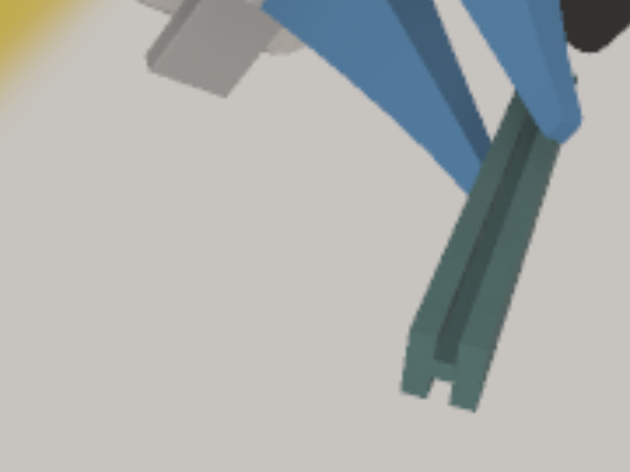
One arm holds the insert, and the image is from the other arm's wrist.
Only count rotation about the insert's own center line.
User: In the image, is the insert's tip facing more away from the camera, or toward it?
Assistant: Toward
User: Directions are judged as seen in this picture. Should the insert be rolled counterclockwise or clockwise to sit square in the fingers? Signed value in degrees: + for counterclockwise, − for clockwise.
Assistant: -31.5
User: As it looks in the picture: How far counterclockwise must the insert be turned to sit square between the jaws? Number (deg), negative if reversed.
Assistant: -31.5
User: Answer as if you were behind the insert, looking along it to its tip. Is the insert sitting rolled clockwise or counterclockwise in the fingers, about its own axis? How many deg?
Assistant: 31.5° clockwise
